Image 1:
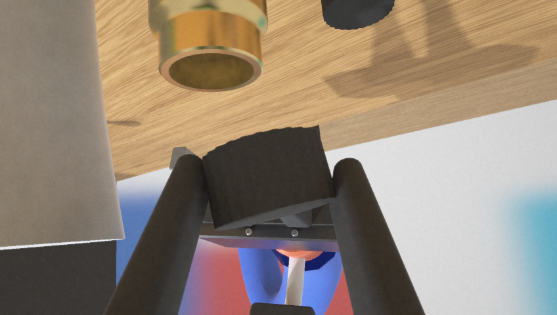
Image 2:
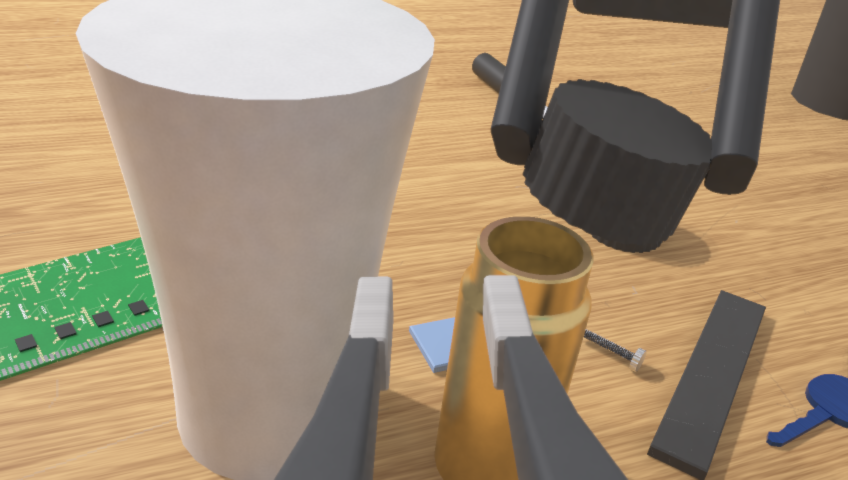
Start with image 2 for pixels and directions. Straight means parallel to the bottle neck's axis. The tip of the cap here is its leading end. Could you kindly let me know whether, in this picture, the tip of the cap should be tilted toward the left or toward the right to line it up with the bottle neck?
The tip should be tilted toward the right.
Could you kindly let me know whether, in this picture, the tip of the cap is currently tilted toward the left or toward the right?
The tip is tilted toward the left.
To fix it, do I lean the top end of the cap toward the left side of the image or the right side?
Left side
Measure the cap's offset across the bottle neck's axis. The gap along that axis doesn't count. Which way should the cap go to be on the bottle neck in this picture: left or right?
left
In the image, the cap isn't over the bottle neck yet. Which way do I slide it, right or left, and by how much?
Left, 13.0 mm
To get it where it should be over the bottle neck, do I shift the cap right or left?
left
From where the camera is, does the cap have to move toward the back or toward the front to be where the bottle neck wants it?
back
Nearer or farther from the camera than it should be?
nearer
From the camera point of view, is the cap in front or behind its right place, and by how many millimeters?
In front, 9.2 mm
